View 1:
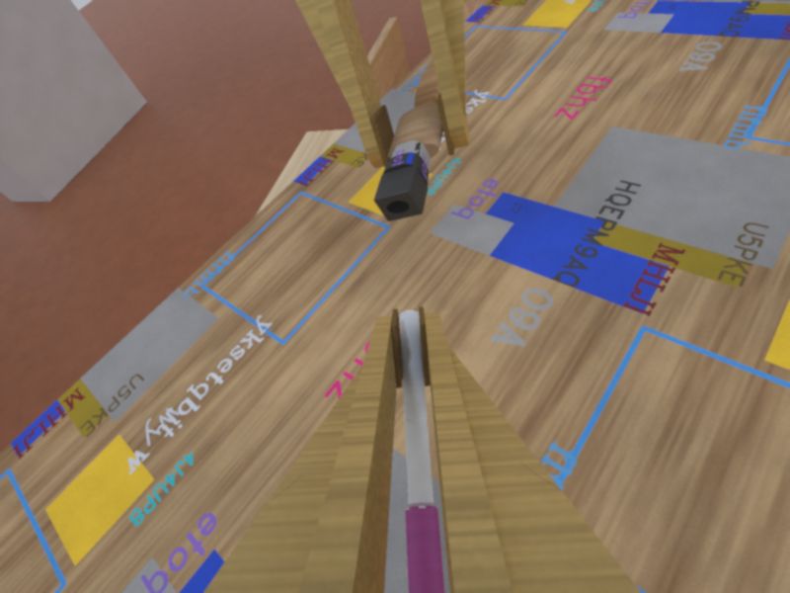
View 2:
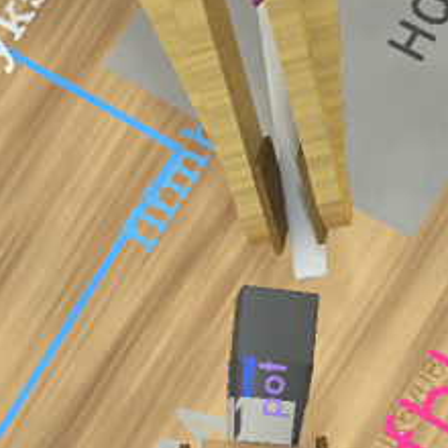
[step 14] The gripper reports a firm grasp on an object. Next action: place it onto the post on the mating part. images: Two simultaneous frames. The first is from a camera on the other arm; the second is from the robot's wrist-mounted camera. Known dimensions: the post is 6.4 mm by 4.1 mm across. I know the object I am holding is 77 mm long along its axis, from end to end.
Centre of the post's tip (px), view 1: (409, 312)
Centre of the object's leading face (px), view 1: (397, 207)
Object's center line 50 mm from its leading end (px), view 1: (425, 104)
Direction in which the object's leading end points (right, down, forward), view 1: [-0.19, 0.82, -0.55]
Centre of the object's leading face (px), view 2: (276, 295)
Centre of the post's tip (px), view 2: (311, 277)
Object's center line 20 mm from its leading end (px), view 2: (264, 428)
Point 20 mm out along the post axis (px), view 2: (326, 380)
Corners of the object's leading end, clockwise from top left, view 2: (241, 284), (320, 293), (309, 306), (235, 297)
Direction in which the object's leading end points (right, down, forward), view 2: [0.10, -0.99, 0.10]
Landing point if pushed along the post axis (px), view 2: (265, 213)
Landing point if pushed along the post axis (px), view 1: (399, 243)
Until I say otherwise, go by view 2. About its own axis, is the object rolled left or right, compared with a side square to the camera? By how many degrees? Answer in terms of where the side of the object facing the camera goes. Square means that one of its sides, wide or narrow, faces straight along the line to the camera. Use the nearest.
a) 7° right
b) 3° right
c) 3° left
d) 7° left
a
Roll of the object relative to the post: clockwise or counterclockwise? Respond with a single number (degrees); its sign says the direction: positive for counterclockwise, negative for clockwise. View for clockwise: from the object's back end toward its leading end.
-22
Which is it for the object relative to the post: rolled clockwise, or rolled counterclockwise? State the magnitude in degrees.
Clockwise, 22°
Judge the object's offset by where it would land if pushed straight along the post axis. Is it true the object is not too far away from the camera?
Yes
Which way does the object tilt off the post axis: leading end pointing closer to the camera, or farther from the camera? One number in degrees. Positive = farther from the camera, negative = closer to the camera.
-4
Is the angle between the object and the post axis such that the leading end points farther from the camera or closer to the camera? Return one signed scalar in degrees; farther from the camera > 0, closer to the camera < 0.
-4
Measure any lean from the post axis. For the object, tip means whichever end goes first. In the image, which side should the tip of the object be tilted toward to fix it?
Left
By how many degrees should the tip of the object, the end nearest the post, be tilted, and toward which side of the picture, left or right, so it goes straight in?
13° to the left
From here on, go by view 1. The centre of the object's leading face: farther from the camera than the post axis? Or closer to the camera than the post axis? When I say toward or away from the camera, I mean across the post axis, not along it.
Closer
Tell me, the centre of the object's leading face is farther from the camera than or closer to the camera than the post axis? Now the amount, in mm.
Closer, 34.9 mm
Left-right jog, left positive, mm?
-1.5 mm
